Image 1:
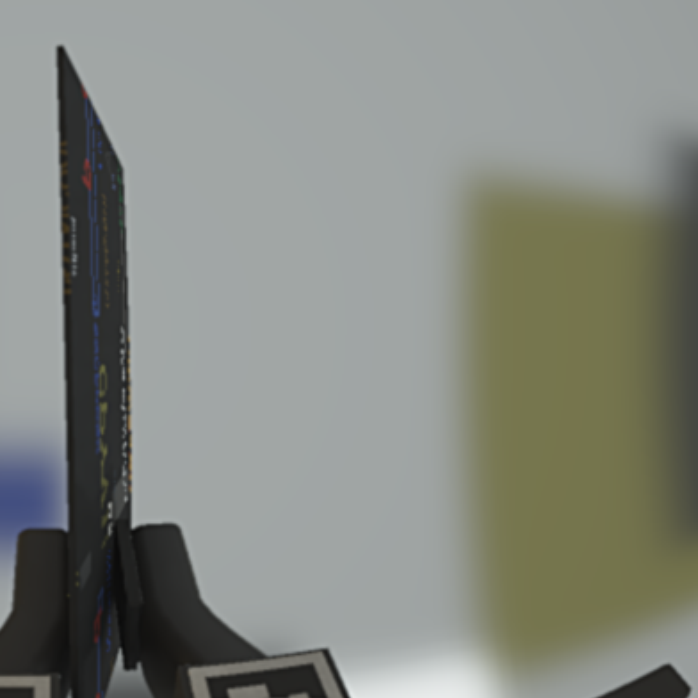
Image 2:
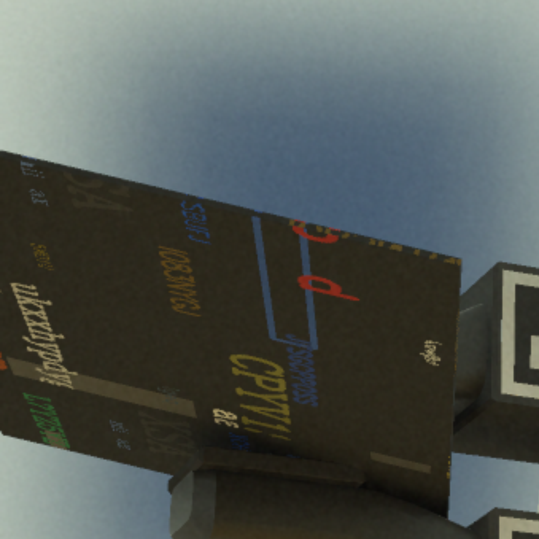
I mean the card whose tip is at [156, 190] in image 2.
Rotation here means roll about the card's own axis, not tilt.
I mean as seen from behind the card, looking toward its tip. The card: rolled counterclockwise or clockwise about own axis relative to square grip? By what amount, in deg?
Counterclockwise, 13 degrees
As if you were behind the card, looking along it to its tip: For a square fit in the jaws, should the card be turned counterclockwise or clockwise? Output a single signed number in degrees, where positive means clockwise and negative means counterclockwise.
13
